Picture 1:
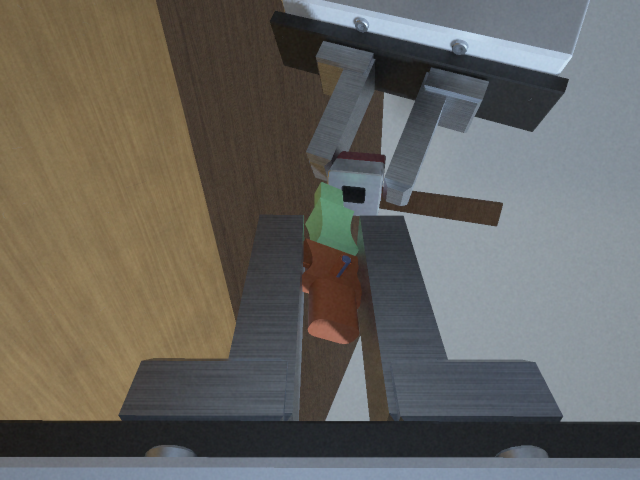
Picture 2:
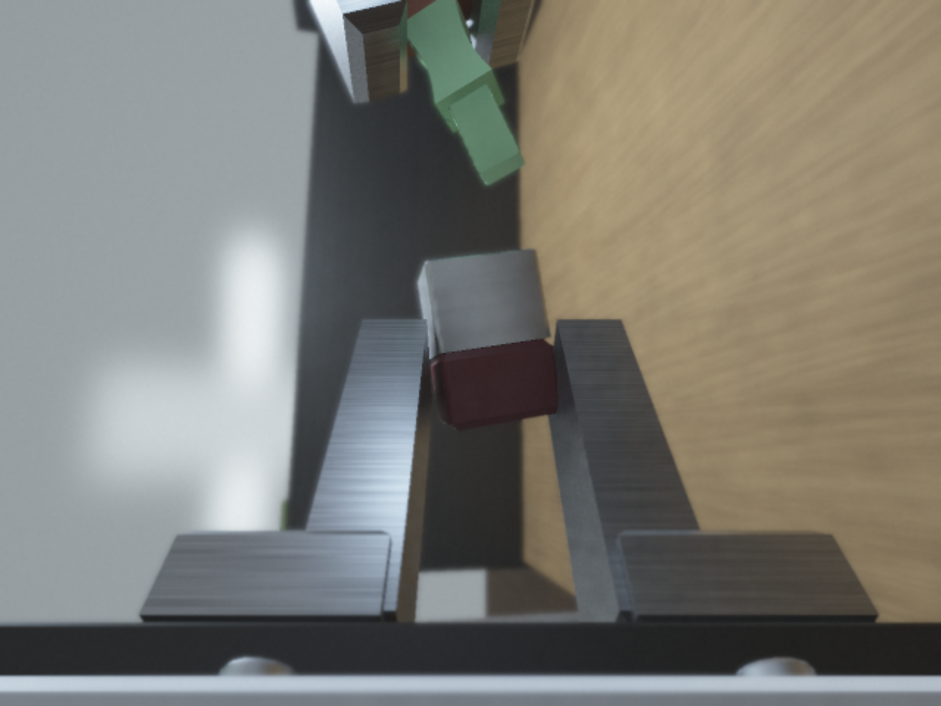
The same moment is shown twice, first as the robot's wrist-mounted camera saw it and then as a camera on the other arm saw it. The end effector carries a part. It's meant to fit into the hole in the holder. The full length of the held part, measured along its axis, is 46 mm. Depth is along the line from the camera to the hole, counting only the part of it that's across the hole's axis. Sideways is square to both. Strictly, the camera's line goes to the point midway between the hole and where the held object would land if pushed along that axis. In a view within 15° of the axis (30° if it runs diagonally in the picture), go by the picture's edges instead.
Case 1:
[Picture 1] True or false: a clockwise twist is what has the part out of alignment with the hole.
True
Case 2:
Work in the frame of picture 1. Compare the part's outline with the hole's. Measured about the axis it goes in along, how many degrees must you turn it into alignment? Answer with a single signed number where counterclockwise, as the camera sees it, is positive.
+24.7 degrees
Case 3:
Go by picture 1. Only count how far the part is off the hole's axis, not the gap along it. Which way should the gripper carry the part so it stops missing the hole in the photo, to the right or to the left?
It should carry it to the right.
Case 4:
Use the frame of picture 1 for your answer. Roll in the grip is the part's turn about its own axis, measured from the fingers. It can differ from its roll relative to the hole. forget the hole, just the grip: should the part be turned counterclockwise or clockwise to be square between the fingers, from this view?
counterclockwise
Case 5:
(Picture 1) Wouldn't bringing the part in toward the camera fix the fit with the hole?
No
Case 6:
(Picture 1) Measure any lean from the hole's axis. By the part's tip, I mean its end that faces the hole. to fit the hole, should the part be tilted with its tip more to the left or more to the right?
right
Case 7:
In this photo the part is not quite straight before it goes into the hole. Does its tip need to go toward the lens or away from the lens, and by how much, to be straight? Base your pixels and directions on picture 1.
Away from the lens, 6.4°
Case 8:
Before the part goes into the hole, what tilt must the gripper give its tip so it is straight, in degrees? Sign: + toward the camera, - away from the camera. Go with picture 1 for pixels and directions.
-6.4°
